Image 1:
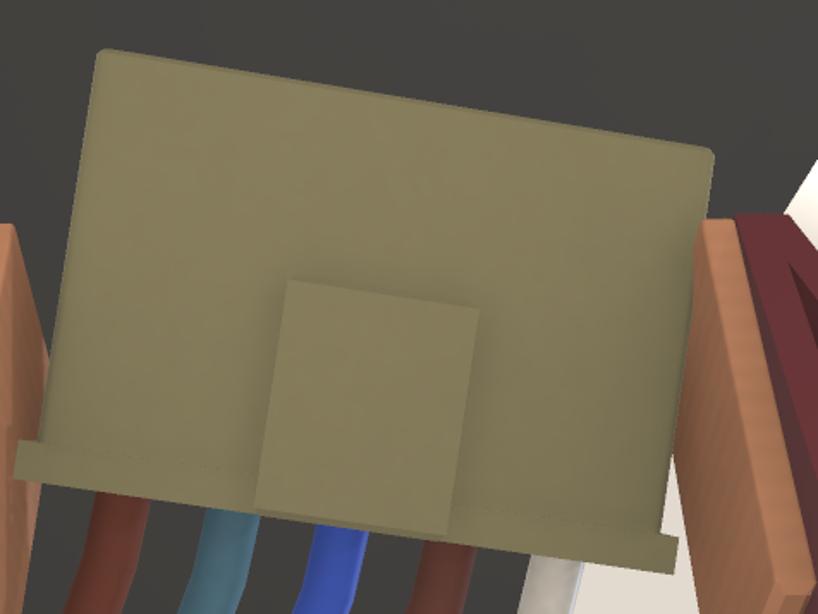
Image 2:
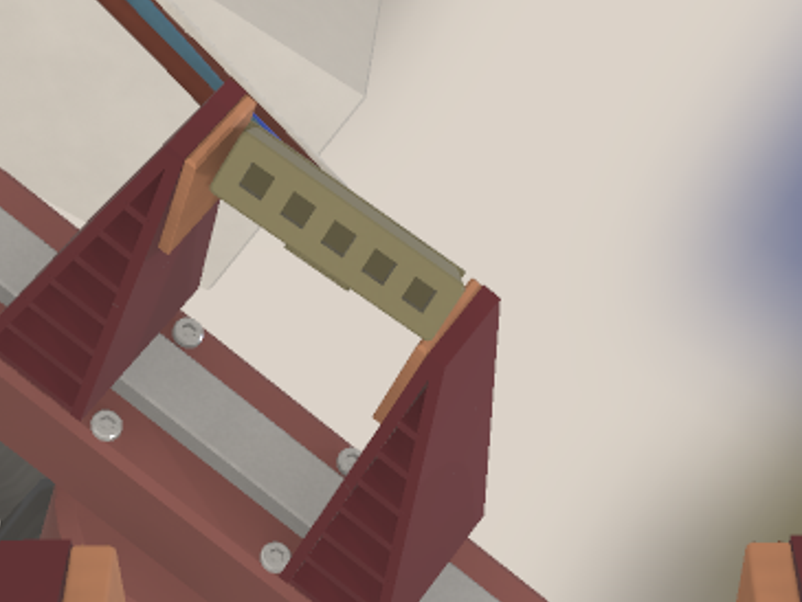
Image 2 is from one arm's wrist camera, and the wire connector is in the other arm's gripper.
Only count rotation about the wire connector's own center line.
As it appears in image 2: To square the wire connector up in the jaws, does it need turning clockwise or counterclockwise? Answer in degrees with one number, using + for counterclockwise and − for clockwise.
-3
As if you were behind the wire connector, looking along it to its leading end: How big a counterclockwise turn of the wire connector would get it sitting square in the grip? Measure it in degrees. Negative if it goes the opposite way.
3
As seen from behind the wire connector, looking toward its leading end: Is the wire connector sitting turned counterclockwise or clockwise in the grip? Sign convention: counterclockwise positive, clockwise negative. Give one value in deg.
-3
